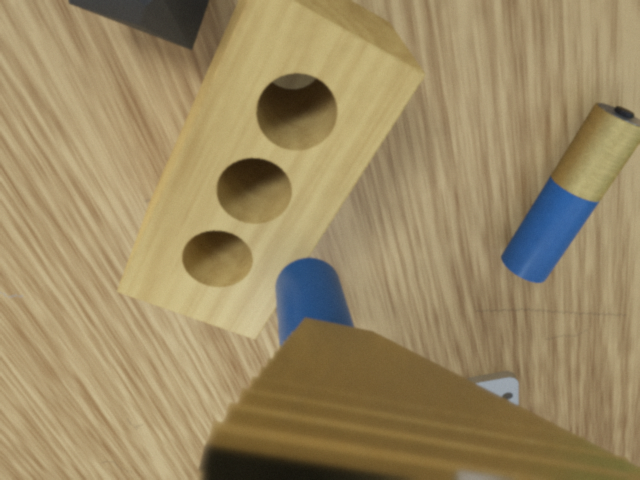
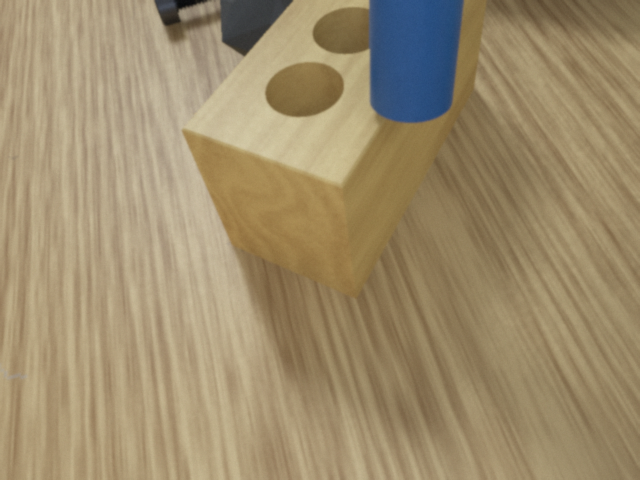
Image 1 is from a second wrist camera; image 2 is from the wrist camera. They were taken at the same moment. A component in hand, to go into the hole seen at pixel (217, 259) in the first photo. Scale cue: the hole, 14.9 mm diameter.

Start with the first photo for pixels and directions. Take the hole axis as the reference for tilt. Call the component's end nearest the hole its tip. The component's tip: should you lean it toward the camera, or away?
toward
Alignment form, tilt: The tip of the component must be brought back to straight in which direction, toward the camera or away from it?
The tip must be brought back 11° toward the camera.
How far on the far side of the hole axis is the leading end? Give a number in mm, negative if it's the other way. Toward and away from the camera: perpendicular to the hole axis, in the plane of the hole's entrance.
5.6
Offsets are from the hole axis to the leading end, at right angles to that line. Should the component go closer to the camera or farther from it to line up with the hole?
Closer
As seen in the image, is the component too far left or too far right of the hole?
Too far right
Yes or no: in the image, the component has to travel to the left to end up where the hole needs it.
Yes
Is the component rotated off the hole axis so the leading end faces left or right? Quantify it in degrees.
2 degrees left
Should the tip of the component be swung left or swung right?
It should be swung right.
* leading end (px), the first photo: (307, 286)
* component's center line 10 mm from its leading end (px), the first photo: (312, 309)
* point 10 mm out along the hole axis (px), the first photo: (213, 289)
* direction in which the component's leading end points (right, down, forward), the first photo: [-0.10, -0.38, 0.92]
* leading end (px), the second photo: (410, 101)
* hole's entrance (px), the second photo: (304, 88)
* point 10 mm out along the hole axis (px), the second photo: (296, 44)
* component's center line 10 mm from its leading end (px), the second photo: (413, 47)
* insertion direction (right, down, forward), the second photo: [0.11, 0.55, 0.83]
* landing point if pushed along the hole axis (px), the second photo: (410, 107)
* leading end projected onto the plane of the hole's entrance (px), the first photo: (307, 282)
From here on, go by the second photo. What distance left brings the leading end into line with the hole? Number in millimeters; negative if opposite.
18.8
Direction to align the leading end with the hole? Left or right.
left
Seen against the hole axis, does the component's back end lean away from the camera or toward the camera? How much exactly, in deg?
11 degrees away
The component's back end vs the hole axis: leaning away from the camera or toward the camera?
away
